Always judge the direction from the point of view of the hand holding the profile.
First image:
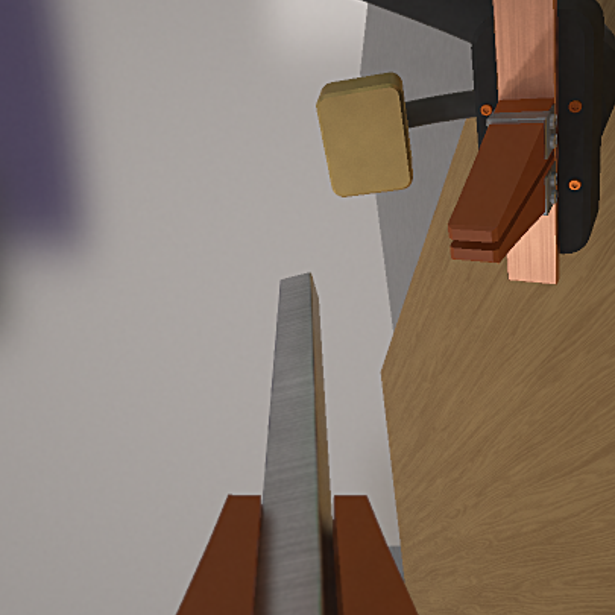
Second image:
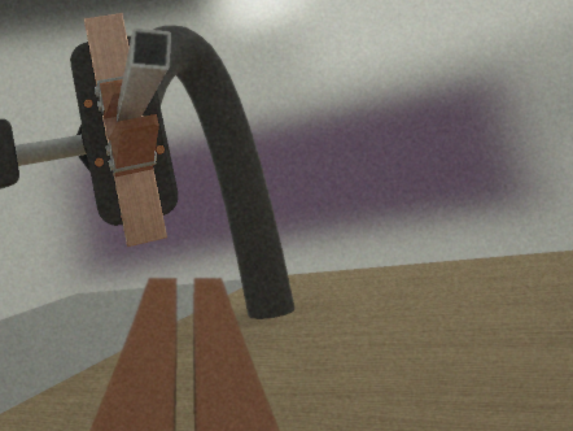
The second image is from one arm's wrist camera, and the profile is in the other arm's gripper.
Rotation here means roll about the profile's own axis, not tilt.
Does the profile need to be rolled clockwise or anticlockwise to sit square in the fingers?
clockwise

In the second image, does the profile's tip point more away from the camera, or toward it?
toward

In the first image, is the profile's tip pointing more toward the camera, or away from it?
away
